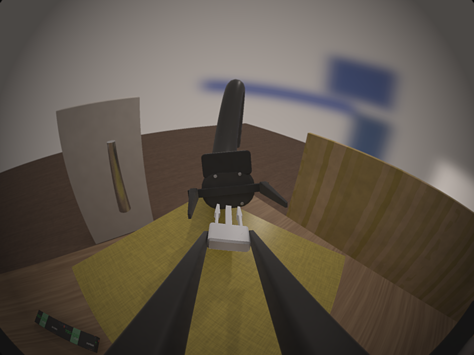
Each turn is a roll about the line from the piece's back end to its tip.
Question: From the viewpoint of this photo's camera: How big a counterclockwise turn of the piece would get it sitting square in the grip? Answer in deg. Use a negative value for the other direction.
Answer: 9
